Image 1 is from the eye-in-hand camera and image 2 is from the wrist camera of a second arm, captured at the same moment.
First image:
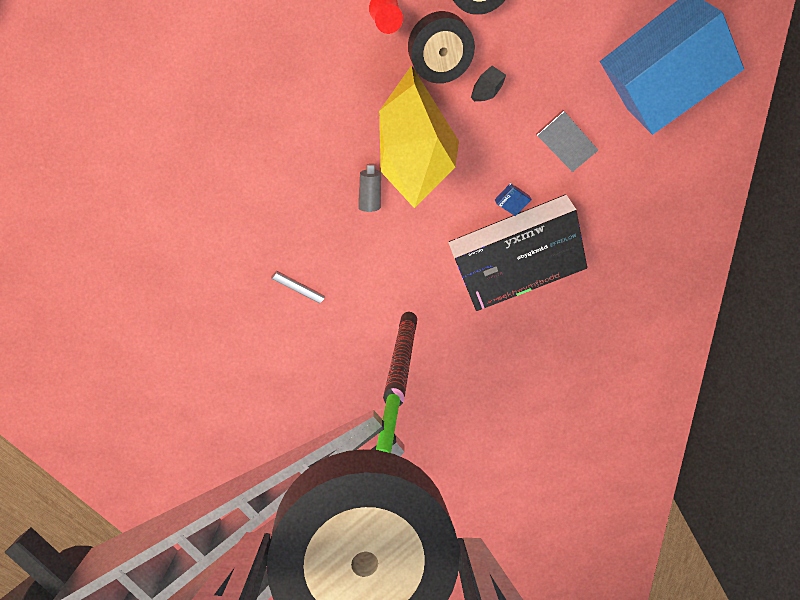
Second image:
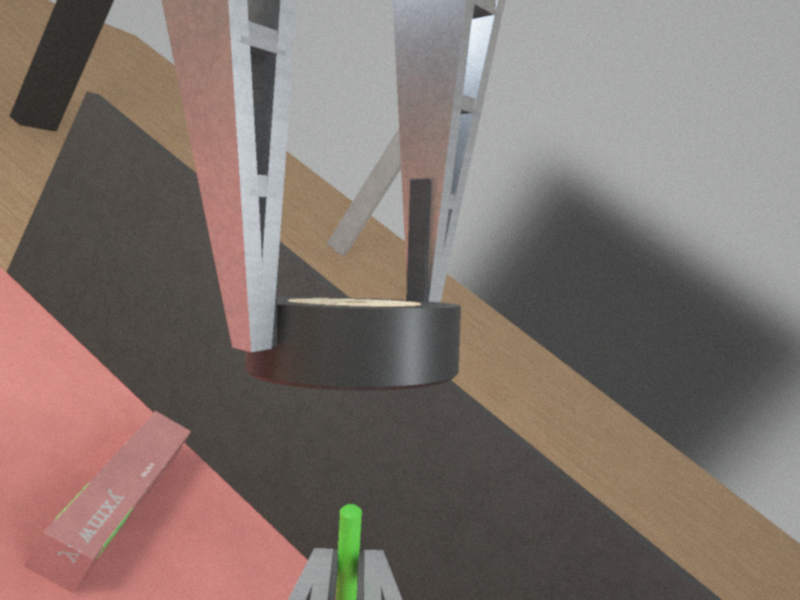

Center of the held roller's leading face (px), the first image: [362, 531]
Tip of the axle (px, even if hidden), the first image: [382, 457]
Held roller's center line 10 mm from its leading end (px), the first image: [364, 555]
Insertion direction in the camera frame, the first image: [0.08, -0.31, 0.95]
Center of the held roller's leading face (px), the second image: [353, 371]
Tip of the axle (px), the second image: [351, 508]
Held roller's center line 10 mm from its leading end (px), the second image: [354, 319]
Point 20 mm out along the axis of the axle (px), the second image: [355, 421]
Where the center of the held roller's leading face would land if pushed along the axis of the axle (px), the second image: [345, 510]
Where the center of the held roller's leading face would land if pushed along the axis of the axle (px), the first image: [377, 456]
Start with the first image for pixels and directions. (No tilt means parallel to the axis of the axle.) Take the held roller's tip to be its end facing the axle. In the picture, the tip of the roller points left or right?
left
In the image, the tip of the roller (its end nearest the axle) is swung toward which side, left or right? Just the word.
left
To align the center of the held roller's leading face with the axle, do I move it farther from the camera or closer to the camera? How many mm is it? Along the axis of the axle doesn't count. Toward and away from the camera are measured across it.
0 mm
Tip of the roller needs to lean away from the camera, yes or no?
No
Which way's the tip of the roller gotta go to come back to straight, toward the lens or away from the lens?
Toward
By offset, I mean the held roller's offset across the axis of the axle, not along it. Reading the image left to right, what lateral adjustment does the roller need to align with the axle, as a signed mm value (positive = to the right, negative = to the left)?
+1 mm
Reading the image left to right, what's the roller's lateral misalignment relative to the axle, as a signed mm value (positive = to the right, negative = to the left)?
-1 mm
